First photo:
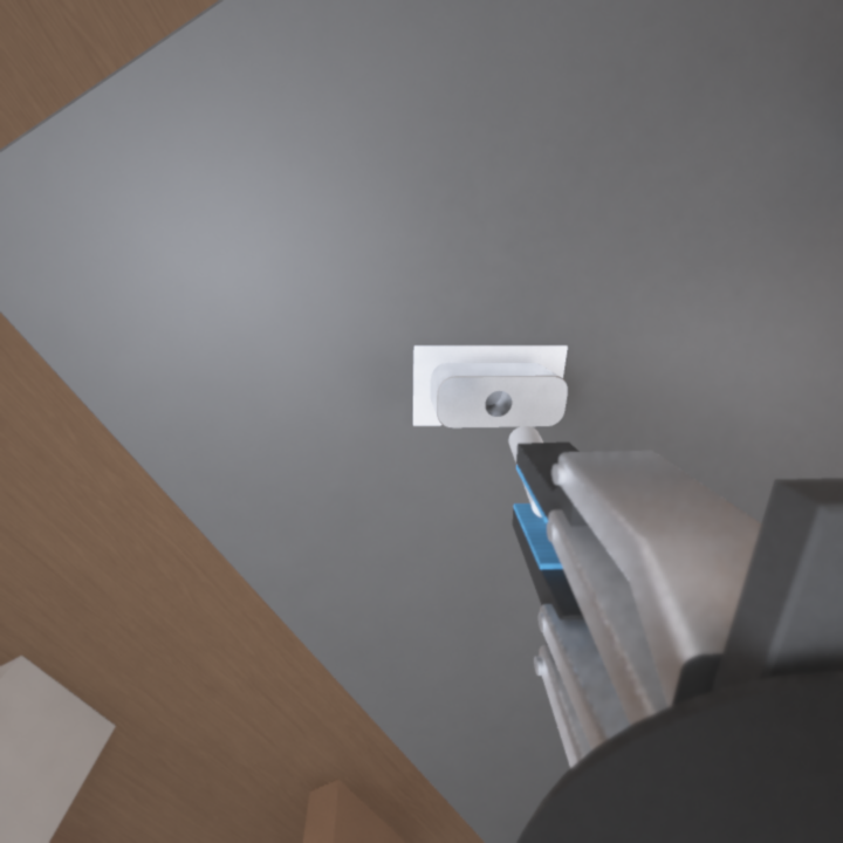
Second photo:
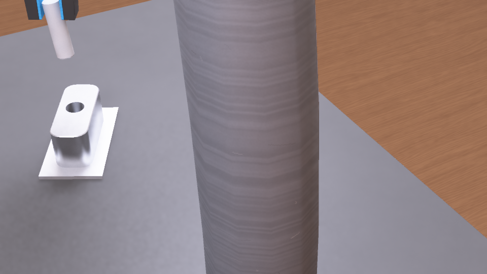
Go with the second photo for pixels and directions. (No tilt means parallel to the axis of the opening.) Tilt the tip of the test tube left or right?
Left
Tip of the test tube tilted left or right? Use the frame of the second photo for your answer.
Right
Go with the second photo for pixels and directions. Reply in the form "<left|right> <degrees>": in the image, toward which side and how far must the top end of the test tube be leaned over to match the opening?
right 4.8
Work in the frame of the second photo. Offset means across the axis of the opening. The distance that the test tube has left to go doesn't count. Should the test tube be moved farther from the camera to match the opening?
No
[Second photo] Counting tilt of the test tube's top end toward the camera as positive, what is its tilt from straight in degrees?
-7.1°
